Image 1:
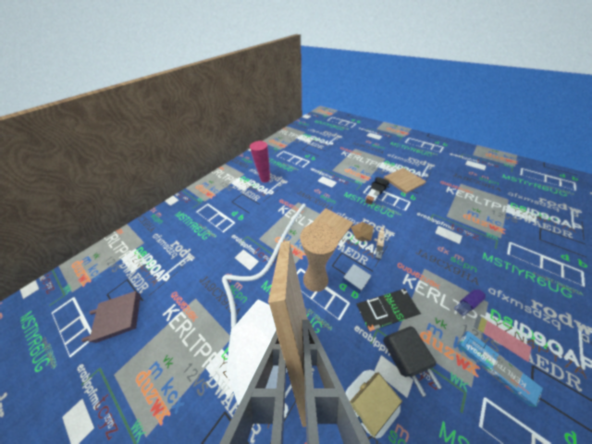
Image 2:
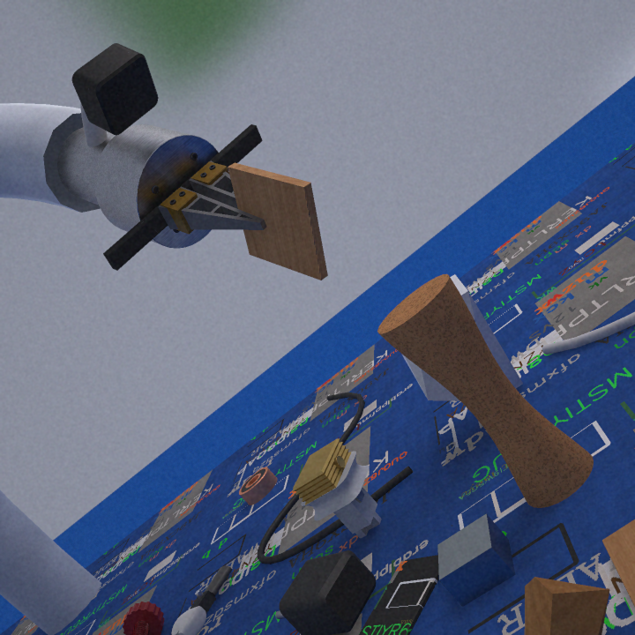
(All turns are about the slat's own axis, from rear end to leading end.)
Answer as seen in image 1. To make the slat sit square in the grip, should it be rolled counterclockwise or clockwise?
clockwise
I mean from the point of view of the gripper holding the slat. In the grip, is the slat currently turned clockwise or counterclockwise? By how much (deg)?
counterclockwise, 11.8 degrees
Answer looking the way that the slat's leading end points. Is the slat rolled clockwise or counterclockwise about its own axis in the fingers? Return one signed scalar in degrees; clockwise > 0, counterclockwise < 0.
-11.8
